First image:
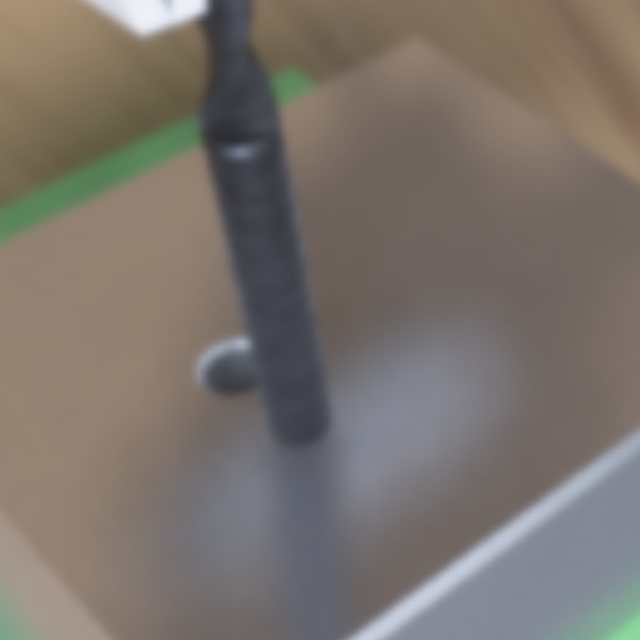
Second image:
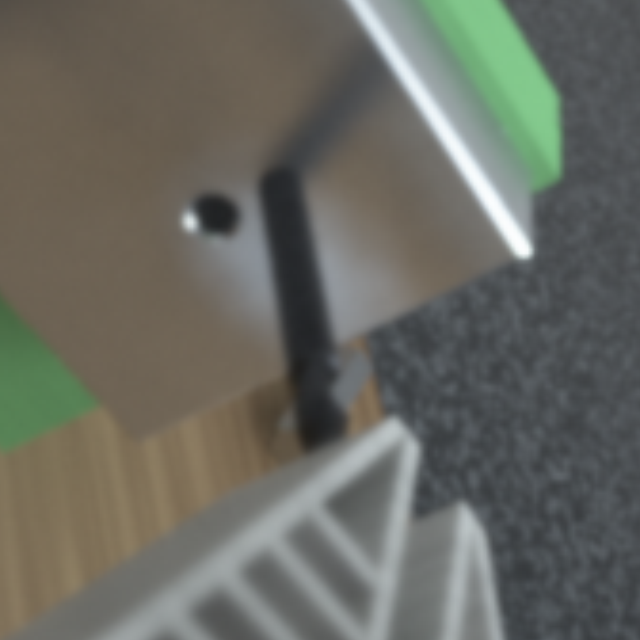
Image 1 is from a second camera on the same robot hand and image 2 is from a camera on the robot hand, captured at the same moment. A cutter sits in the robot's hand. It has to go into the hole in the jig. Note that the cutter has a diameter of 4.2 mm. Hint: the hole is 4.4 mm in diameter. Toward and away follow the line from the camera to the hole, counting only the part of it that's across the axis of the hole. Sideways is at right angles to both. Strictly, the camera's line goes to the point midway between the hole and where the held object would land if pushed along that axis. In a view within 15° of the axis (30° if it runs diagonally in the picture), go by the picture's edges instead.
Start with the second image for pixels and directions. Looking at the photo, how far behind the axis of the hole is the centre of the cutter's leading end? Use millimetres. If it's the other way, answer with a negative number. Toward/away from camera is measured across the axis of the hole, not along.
-5.5
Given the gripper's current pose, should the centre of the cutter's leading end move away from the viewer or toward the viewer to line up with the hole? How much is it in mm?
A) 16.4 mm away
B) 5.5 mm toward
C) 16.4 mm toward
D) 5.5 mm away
D
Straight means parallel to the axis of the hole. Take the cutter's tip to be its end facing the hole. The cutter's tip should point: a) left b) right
b
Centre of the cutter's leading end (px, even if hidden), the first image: (300, 421)
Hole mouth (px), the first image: (236, 367)
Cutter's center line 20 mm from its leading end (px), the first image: (261, 227)
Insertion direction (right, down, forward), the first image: [-0.02, 0.84, 0.55]
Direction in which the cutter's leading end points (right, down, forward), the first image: [-0.03, 0.70, 0.71]
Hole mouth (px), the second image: (214, 216)
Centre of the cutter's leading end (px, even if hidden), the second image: (280, 185)
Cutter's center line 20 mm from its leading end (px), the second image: (303, 310)
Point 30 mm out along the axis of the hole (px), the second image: (153, 408)
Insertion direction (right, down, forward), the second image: [-0.08, -0.61, 0.79]
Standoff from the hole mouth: 0.5 mm
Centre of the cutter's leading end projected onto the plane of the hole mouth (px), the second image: (280, 182)
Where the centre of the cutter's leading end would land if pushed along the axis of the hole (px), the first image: (301, 426)
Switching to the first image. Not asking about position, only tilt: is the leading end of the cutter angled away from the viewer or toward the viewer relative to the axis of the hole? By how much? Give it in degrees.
12 degrees away
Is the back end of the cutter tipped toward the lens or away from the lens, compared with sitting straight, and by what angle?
Toward the lens, 12°
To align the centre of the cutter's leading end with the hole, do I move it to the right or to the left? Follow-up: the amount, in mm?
3.5 mm left
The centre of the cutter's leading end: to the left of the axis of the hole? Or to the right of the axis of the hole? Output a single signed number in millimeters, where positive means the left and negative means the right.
-3.5
